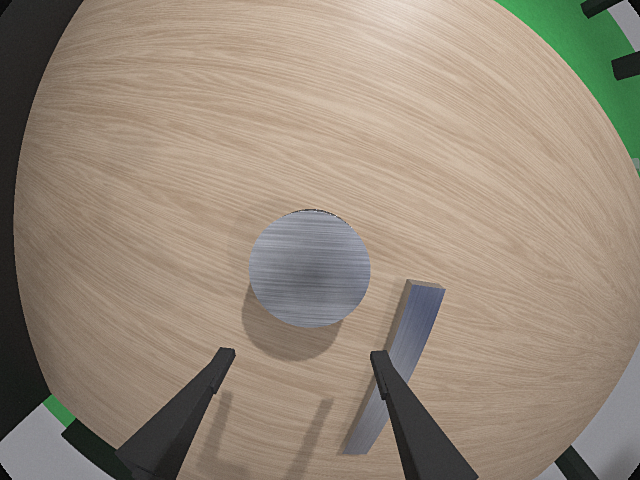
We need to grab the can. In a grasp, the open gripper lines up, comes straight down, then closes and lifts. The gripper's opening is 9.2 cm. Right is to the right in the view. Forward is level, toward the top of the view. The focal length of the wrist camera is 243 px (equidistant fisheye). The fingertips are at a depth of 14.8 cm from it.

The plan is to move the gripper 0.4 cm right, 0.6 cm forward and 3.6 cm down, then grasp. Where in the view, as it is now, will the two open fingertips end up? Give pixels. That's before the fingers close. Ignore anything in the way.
(252, 321) and (367, 322)

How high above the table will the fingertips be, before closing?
2.4 cm

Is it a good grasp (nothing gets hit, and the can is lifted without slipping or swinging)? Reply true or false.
false

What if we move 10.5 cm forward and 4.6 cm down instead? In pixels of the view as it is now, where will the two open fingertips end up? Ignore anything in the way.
(243, 196) and (365, 194)

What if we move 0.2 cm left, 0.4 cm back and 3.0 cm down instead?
(245, 335) and (360, 337)

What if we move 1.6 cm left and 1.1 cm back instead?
(218, 361) and (346, 368)

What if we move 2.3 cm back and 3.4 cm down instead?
(251, 351) and (360, 352)

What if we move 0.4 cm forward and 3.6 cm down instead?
(248, 323) and (362, 324)

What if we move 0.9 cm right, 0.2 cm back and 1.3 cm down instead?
(253, 346) and (378, 346)

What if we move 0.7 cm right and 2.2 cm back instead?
(249, 376) and (376, 377)

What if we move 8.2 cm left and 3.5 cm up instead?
(119, 358) and (233, 386)
